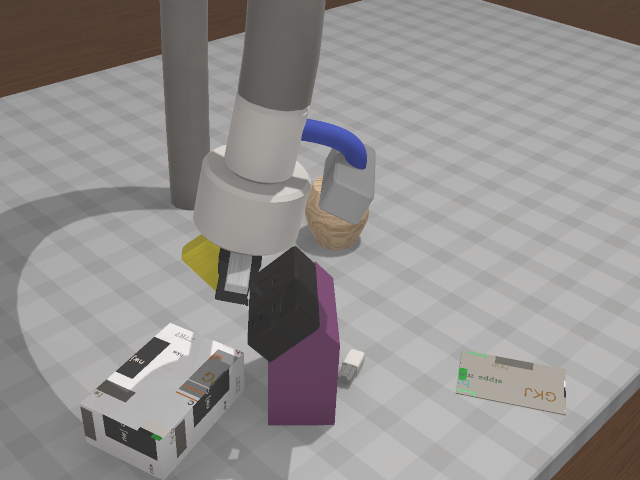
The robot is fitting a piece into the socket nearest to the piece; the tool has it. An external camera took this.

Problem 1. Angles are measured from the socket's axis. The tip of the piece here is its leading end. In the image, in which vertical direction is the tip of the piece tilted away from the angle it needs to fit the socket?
Down

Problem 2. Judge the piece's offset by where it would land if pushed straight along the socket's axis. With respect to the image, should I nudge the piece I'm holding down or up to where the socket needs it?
down

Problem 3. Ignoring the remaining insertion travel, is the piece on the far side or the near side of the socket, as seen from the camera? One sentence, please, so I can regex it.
It is on the far side.

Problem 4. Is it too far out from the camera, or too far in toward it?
Too far out from the camera, 3 mm.

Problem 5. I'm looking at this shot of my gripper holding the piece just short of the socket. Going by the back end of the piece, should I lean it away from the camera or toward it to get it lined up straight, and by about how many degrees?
Away from the camera, 5°
